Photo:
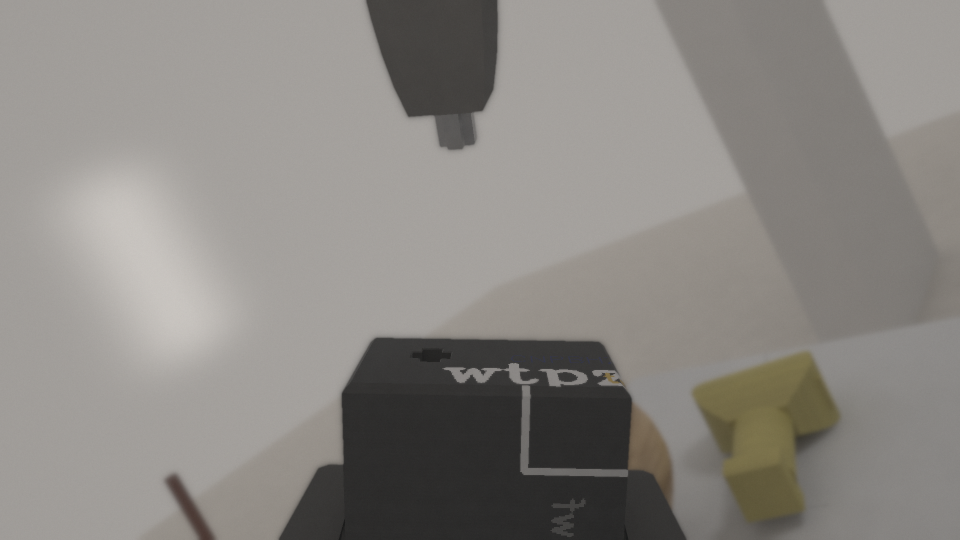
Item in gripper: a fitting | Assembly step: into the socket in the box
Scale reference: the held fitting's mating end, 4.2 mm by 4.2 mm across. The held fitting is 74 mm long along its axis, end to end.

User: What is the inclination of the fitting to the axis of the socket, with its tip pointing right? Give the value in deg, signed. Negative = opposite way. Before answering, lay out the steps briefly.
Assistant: Tip at (458, 143)
10 mm back along its center line: (445, 55)
If it were straight, that would be at (459, 53)
The difference has a component of 14.5 px left
At about 9.1 px/mm, that's 14.5 / 9.1 = 1.6 mm
Its back end leans asin(1.6 / 10) = 9° that way, so its tip points right
Answer: 9

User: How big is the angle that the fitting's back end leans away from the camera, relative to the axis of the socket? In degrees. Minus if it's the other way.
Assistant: -18

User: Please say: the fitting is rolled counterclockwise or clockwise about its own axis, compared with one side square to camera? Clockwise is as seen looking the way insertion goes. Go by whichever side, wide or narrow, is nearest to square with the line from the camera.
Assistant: clockwise

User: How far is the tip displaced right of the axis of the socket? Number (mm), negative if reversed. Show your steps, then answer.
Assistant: Tip at (458, 143), socket at (431, 354)
Gap along the axis ≈ 25.5 mm
Pushed straight in, it lands at (457, 354)
Its miss has a component of 26.2 px right
Scale that way ≈ 8.15 px/mm
Offset = 26.2 / 8.15 = 3.2 mm
Answer: 3.2

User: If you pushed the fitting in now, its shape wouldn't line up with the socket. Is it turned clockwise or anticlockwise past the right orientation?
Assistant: It's turned clockwise past it.

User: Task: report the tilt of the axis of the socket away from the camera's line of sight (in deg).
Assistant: 71

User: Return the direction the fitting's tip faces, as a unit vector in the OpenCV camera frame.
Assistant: [0.13, 0.86, 0.50]

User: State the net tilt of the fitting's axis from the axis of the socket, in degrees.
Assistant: 20
